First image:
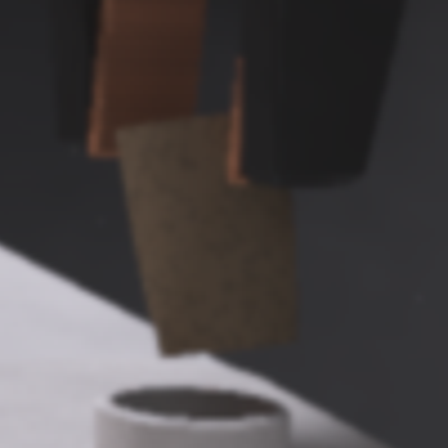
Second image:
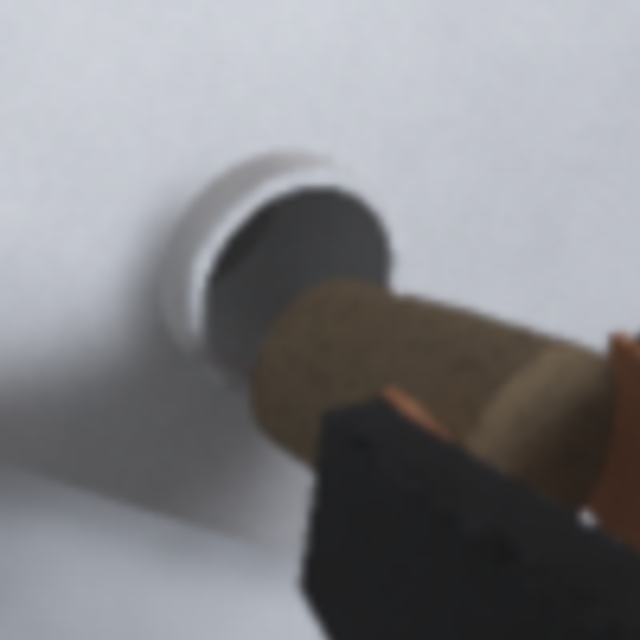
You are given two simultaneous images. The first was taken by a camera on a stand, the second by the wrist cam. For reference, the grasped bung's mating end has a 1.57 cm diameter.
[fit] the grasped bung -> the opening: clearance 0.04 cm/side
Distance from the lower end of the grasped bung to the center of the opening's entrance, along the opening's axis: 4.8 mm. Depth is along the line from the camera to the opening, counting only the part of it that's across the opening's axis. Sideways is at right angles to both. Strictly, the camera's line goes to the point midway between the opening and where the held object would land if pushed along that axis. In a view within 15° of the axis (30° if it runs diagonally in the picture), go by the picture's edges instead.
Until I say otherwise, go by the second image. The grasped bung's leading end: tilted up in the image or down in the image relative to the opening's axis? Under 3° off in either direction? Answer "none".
down
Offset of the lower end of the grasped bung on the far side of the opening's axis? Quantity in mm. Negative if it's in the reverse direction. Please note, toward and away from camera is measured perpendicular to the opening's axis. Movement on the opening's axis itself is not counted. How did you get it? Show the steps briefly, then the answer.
The second image: leading end at [321, 364], opening at [299, 286]
The first image: leading end at [229, 350], opening at [193, 403]
Let g be the gap along the axis, d the offset away from the second image's camera, and s the offset downward in the second image
s ≈ 3.5 mm
In the second image it looks 5.2 mm out along the axis: 0.55 g + 0.84 d - 0.02 s = 5.2
In the first image it looks 5.4 mm out along the axis: 0.98 g + 0.19 d + 0.02 s = 5.4
Solving: g = 4.8 mm, d = 3.1 mm
Answer: 3.1
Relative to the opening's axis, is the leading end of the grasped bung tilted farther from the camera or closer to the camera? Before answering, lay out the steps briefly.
If it were straight, the grasped bung would be seen about 36° from end-on
It's seen about 47° from end-on
Its back end leans 47 - 36 = 11° farther from the camera, so its leading end points closer to the camera
Answer: closer
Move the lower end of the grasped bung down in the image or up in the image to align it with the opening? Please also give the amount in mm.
3.5 mm up
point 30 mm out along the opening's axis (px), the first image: [212, 97]
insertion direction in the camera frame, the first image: [-0.08, 0.98, 0.16]
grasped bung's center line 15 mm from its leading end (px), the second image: [457, 428]
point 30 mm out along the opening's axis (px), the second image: [498, 436]
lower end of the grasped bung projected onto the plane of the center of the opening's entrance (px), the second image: [294, 342]
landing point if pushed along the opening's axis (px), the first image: [226, 398]
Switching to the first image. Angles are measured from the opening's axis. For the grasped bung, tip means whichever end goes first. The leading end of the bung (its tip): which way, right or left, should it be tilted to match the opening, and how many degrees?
Left, 11°
